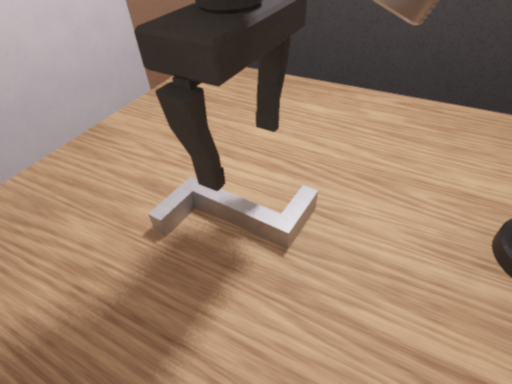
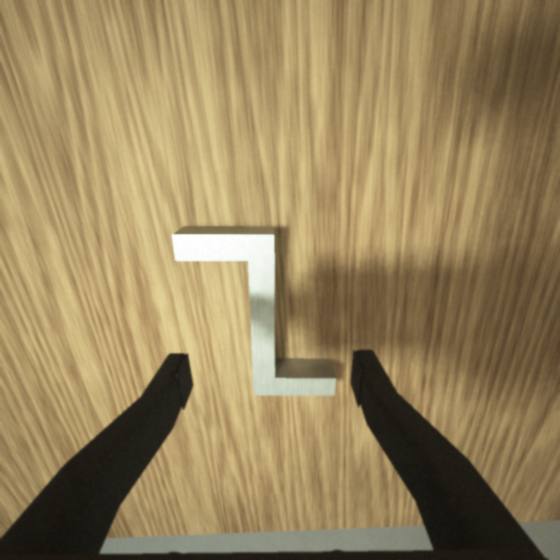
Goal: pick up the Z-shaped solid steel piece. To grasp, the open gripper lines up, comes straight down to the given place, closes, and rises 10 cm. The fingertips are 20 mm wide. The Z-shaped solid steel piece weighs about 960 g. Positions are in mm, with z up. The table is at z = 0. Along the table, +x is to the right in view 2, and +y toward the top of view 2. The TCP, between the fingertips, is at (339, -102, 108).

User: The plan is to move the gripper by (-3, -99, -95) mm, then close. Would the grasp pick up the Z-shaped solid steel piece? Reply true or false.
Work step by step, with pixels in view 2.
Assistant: Open fingertips: (227, 389) and (316, 387)
Their height above the table: 12 mm
Way in: a finger hits the Z-shaped solid steel piece at (318, 390).
Answer: false
